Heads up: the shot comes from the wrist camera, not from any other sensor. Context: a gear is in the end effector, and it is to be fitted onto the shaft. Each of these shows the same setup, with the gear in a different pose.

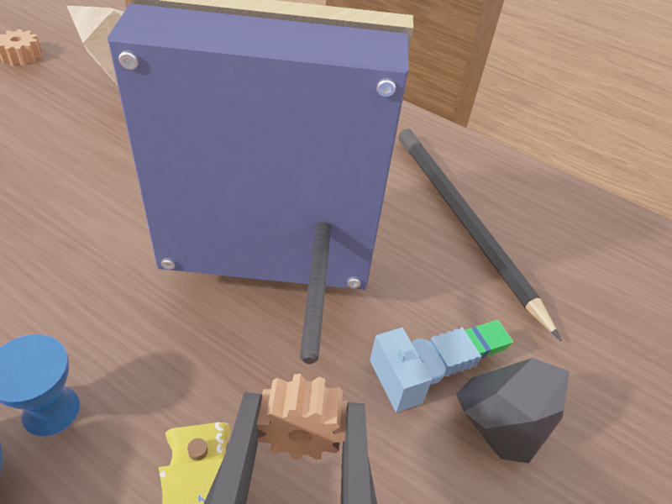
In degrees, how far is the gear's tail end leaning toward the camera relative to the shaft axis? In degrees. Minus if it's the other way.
7
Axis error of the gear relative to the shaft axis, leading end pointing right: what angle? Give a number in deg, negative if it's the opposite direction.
1
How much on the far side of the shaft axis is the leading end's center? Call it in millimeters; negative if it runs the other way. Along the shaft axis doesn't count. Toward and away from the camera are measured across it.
0.0

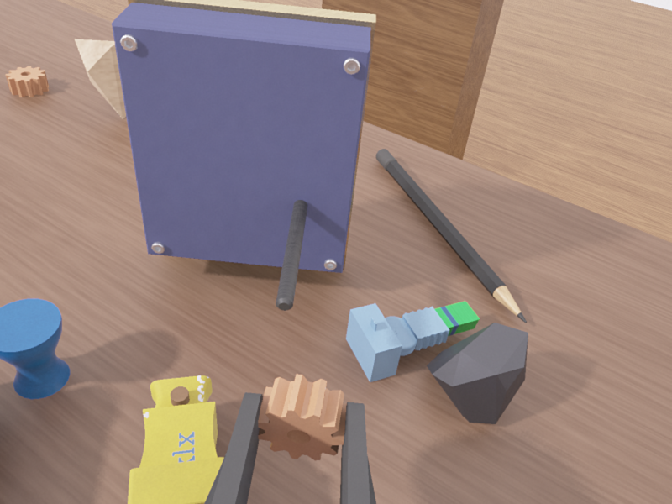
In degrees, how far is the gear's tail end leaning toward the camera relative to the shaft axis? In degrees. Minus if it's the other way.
-2
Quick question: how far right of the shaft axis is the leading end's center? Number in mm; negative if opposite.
10.4
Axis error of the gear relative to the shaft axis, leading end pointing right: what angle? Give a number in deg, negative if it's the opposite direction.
5
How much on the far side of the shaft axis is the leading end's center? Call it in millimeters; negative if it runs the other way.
0.9

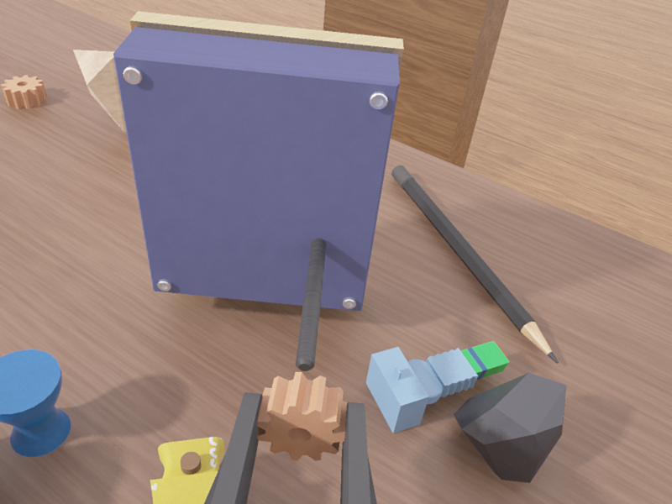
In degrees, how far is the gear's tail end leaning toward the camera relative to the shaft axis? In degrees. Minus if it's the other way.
3
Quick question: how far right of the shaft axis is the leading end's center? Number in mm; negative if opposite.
1.3
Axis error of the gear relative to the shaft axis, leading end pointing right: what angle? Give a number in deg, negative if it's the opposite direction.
3
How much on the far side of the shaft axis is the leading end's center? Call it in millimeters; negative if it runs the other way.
0.5

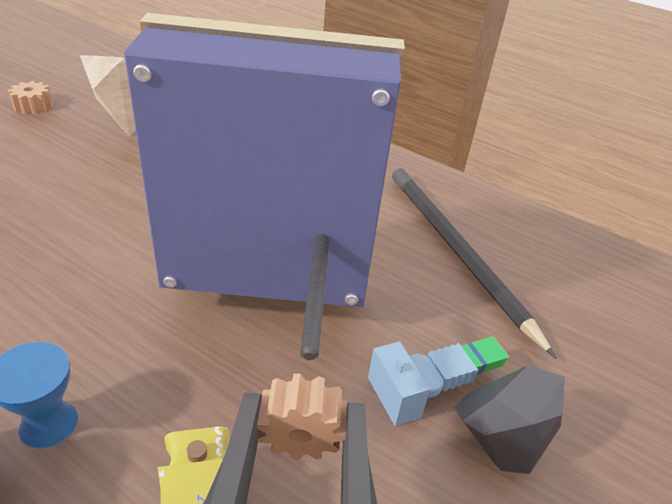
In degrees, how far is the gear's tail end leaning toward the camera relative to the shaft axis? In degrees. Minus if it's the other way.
0
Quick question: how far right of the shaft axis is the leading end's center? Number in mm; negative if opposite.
0.0
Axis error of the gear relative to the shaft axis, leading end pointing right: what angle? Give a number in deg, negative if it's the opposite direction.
0
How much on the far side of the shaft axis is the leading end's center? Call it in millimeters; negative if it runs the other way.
0.0

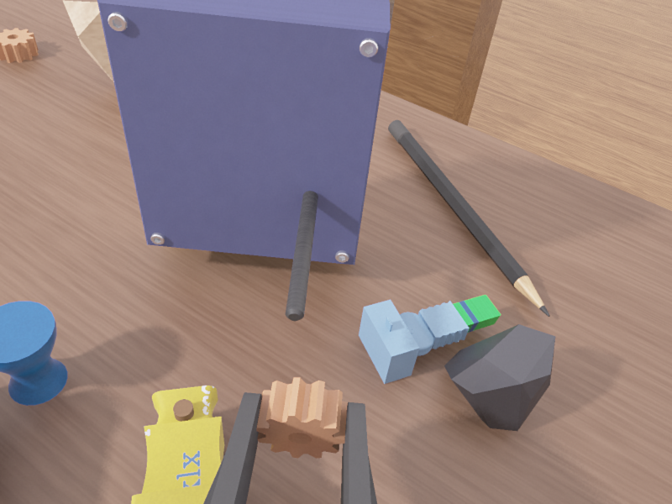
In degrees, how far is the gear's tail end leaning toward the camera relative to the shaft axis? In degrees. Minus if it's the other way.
-1
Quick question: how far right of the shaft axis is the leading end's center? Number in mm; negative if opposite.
5.8
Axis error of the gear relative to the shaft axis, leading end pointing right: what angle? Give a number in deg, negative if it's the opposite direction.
1
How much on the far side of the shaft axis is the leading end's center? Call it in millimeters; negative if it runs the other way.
7.9

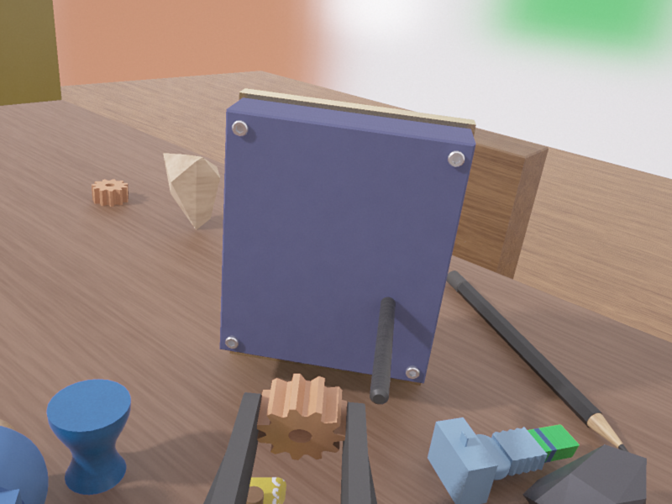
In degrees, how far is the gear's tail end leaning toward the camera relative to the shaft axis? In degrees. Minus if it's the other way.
-14
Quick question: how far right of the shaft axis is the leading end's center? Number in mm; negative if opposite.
-20.8
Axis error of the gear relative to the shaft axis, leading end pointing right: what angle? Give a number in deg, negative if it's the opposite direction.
-6
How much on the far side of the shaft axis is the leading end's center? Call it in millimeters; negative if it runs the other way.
-1.2

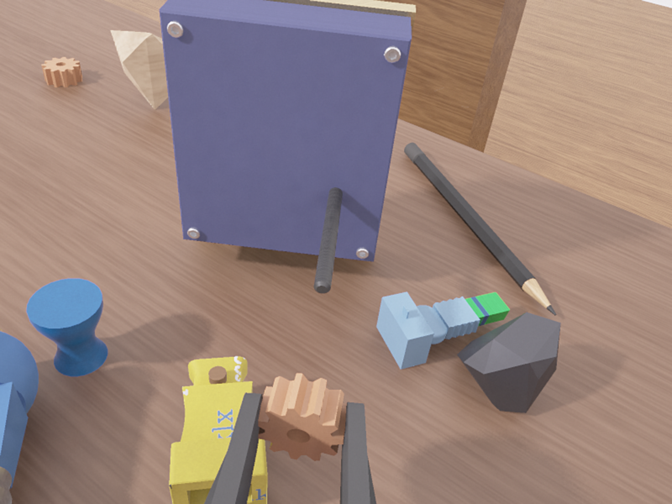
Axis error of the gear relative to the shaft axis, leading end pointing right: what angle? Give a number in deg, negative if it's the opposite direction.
4
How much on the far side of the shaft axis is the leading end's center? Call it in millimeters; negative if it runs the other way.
4.3

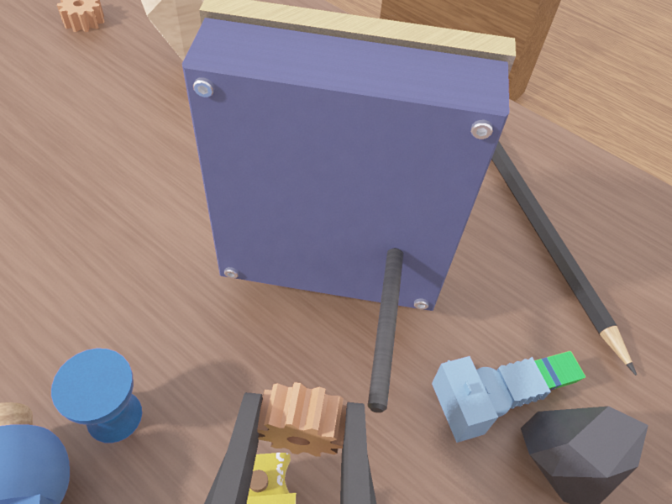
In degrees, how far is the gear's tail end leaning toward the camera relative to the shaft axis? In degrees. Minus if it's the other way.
0
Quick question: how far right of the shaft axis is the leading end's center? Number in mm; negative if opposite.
-19.9
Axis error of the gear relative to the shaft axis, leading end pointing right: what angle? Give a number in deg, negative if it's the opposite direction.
0
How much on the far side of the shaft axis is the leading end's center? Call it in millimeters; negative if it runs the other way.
-3.8
